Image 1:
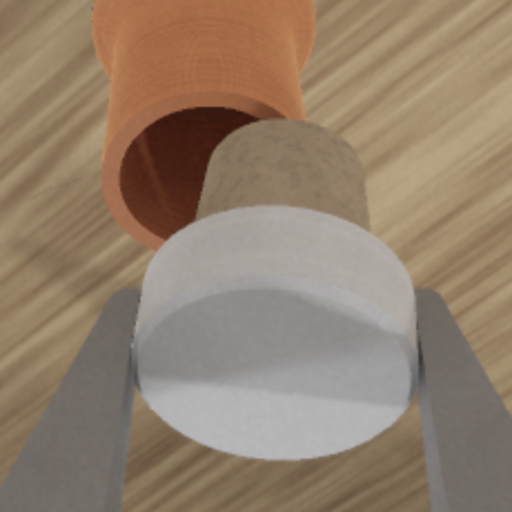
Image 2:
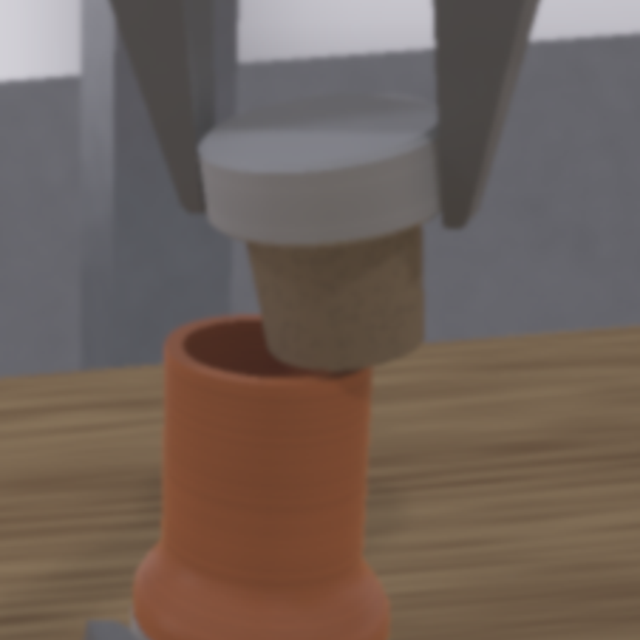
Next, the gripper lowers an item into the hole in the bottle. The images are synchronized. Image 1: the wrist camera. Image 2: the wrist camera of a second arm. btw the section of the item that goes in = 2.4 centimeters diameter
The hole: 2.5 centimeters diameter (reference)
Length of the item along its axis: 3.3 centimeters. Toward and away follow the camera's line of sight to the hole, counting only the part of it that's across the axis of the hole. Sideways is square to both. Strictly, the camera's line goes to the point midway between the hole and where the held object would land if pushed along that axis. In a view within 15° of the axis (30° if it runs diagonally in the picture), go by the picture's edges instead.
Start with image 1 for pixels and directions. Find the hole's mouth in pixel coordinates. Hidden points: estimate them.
(207,179)

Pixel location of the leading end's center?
(285,177)

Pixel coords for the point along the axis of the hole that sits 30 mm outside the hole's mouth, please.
(211,335)

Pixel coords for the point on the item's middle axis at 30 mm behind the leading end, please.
(274,356)

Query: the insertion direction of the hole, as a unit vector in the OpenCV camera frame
[-0.07, -0.48, 0.87]

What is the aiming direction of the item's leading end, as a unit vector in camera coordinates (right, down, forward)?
[0.05, -0.58, 0.82]

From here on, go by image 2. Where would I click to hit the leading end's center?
(344,338)

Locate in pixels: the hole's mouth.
(267,347)

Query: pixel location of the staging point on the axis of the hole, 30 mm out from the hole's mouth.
(273,156)

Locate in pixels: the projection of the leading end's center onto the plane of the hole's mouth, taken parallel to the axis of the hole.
(344,356)

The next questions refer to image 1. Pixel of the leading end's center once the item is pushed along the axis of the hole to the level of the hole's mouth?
(284,165)

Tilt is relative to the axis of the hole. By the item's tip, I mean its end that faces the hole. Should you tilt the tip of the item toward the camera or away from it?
away

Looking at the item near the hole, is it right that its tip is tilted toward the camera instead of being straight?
Yes

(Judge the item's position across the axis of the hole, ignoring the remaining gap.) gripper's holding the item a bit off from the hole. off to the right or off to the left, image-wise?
to the right

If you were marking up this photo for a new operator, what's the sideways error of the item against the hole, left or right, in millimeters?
Right, 10.9 mm

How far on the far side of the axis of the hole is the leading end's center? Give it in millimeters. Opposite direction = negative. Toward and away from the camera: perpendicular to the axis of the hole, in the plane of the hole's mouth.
-1.4

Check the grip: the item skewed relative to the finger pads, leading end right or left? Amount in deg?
right, 3°

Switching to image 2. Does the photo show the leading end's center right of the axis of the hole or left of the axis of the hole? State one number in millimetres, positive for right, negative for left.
10.9

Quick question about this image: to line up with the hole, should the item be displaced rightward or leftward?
It should be displaced leftward.
